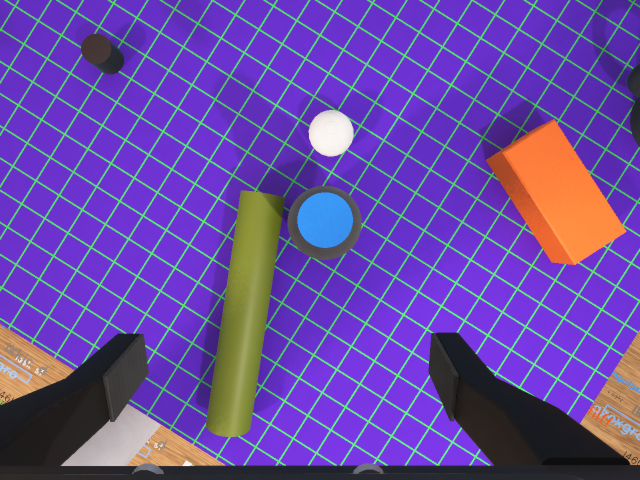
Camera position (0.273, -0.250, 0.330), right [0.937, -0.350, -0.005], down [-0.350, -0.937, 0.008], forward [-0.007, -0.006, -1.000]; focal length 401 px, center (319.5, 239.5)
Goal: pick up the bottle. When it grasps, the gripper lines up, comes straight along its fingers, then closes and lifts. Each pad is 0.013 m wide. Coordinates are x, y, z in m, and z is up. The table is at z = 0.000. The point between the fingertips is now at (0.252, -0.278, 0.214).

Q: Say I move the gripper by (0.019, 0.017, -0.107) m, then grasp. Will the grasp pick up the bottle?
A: No

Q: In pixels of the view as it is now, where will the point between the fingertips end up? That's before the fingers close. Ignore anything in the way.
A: (325, 255)
